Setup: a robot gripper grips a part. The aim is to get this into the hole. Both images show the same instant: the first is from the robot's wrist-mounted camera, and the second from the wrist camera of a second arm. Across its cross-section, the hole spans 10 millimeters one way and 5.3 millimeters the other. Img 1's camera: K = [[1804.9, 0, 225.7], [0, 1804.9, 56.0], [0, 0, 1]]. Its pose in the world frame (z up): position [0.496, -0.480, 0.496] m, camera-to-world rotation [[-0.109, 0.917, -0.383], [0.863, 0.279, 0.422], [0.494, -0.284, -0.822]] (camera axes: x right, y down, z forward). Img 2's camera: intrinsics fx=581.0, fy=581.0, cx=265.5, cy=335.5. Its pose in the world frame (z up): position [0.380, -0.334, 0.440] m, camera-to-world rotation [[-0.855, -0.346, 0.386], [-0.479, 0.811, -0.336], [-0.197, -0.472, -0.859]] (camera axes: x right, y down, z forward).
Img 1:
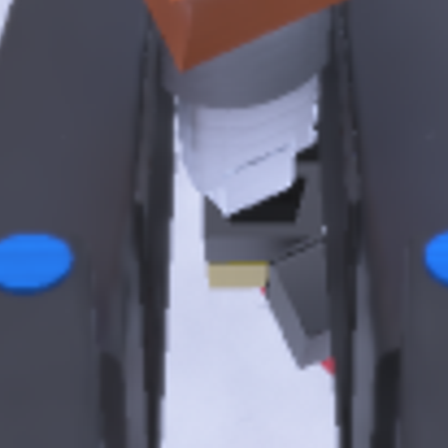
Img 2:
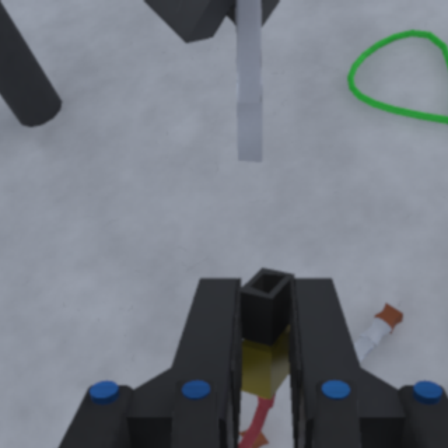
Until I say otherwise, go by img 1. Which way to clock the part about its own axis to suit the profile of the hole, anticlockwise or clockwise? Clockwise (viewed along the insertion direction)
Clockwise
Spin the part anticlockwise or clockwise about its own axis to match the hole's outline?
Clockwise
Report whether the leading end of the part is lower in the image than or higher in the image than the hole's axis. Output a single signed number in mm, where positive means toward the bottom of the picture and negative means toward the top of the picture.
+4.7
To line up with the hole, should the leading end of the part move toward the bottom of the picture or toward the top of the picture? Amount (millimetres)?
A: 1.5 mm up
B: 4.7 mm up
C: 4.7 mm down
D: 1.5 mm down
B
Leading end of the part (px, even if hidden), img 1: x=247, y=178
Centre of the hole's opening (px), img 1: x=262, y=200
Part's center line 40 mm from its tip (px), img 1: x=247, y=40
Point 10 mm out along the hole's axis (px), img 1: x=262, y=177
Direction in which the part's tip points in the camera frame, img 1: [0.01, 0.32, 0.95]
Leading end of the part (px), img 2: x=250, y=156
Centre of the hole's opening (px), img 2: x=267, y=282
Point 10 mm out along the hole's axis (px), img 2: x=267, y=241
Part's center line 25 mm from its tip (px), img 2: x=248, y=18
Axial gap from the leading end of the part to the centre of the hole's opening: 27.6 mm
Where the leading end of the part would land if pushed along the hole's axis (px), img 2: x=251, y=275
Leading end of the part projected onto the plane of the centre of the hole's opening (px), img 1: x=248, y=242
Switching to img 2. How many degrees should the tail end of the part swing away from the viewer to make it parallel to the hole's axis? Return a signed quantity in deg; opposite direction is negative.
0
